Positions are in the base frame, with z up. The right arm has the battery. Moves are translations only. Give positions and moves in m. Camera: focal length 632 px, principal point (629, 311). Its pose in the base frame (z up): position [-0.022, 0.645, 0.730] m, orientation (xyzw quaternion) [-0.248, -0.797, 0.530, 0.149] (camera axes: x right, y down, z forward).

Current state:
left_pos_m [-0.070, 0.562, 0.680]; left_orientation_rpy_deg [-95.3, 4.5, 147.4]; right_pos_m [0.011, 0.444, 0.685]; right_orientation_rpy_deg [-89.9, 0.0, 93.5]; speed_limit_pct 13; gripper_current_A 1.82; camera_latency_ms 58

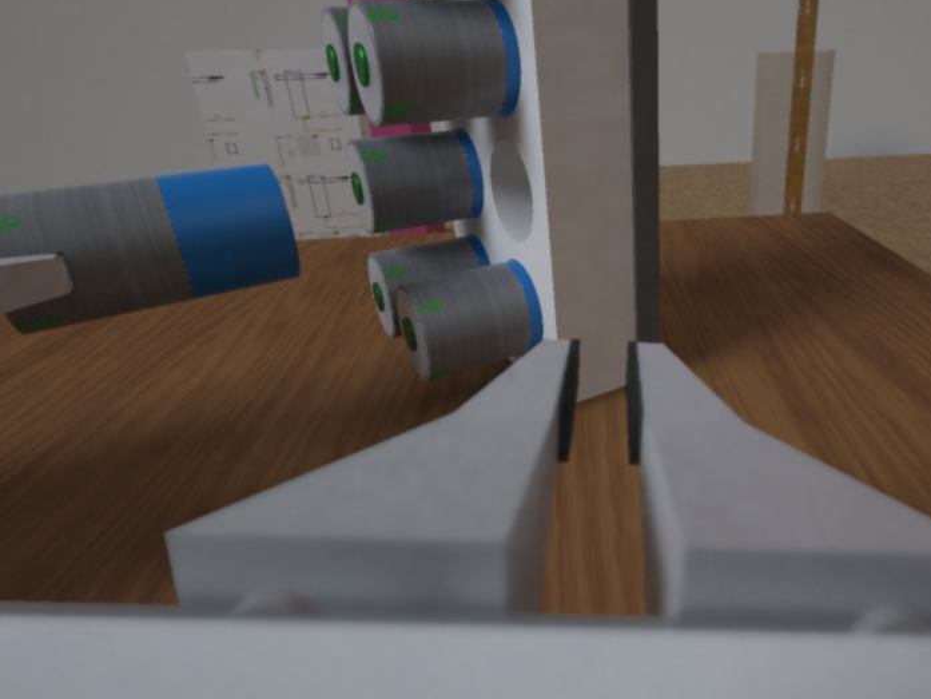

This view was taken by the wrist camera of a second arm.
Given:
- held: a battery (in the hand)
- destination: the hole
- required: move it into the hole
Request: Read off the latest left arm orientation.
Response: [-95.3, 4.5, 147.4]
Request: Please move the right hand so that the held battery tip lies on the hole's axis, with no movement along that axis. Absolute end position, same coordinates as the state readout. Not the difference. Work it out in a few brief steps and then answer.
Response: Now at [0.011, 0.444, 0.685]
Move by [0.000, 0.008, 0.000]
x: 0.011 + 0.000 = 0.011
y: 0.444 + 0.008 = 0.452
z: 0.685 + 0.000 = 0.685
Answer: [0.011, 0.452, 0.685]
